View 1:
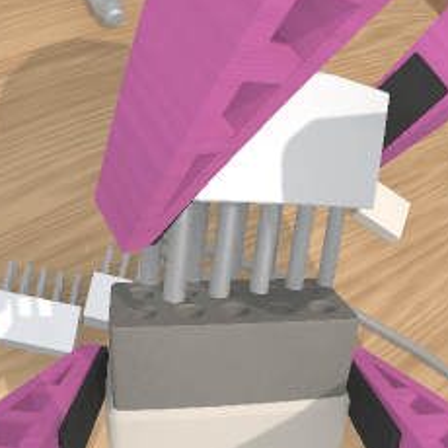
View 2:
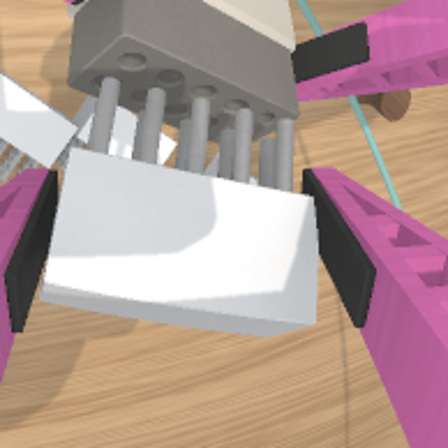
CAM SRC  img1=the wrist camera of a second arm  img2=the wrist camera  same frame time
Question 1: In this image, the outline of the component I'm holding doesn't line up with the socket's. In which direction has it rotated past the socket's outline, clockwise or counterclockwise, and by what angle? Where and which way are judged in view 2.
Counterclockwise, 24°.
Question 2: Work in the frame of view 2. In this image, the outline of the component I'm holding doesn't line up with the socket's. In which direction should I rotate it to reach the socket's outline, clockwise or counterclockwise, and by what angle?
Clockwise, 24°.
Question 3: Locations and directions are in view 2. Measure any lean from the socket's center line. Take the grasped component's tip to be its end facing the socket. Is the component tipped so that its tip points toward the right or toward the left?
Its tip points toward the right.
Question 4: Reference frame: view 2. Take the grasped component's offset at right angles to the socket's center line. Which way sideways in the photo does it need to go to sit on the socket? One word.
left
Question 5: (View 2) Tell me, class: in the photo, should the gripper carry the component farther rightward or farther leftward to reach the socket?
It should carry it farther leftward.
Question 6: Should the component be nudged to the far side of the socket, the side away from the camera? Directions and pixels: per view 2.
Yes
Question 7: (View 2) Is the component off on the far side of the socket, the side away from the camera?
No
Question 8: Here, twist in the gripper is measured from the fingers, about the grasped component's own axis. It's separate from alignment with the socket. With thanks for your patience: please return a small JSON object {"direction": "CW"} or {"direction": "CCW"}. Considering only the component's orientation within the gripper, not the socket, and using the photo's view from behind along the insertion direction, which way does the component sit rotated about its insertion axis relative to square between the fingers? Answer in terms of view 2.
{"direction": "CW"}
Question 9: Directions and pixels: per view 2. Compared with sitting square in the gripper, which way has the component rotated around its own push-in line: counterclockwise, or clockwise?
It has rotated clockwise, by 13 degrees.
